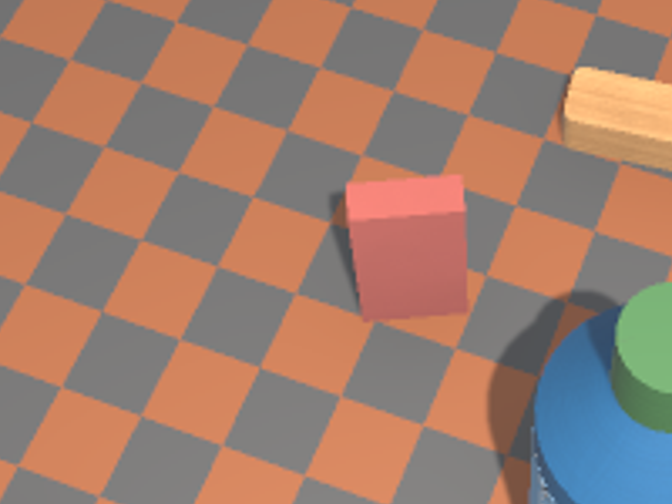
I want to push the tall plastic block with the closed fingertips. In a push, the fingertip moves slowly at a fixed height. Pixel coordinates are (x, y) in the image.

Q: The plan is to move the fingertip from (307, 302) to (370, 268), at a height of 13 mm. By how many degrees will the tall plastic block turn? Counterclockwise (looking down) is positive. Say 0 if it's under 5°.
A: -11

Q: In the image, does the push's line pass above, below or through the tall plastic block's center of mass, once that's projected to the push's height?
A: Above it
